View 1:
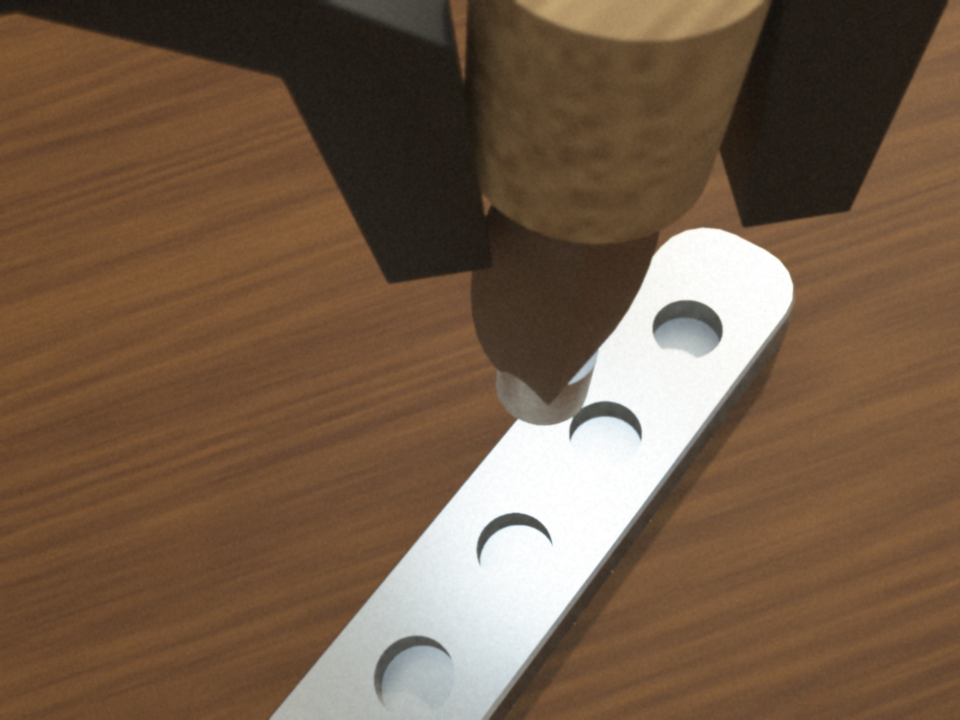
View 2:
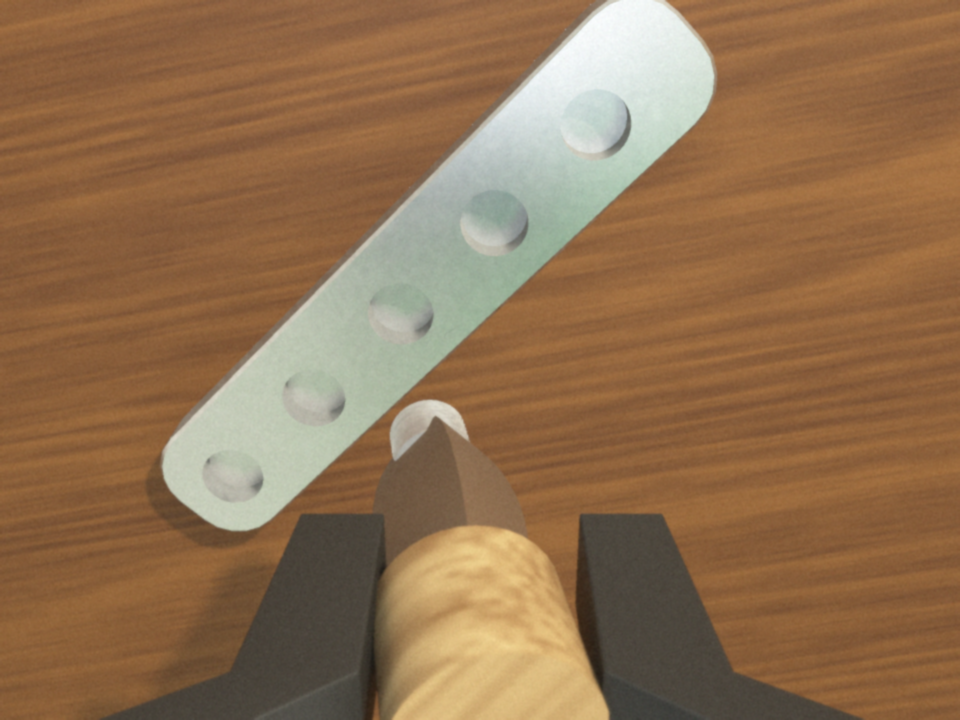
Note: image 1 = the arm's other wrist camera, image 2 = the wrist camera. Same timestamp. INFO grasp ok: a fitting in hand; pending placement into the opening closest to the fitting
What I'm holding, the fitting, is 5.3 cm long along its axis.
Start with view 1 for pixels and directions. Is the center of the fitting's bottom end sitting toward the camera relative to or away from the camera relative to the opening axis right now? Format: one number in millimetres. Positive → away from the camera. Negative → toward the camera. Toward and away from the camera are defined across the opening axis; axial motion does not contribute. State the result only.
0.7
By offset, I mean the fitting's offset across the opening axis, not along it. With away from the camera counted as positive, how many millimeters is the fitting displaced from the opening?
0.7 mm
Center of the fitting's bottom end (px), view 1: x=541, y=387
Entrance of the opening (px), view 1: x=514, y=548
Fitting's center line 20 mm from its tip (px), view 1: x=563, y=270
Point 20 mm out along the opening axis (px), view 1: x=500, y=492
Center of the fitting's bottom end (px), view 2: x=427, y=432
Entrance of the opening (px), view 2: x=400, y=314
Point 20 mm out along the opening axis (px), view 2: x=390, y=363
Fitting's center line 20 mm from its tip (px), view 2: x=447, y=519
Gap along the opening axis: 42.9 mm
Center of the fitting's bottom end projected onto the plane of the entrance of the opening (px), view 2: x=440, y=309
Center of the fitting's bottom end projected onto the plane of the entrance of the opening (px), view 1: x=560, y=535
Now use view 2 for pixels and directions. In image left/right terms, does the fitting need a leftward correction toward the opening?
Yes
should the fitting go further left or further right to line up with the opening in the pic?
further left
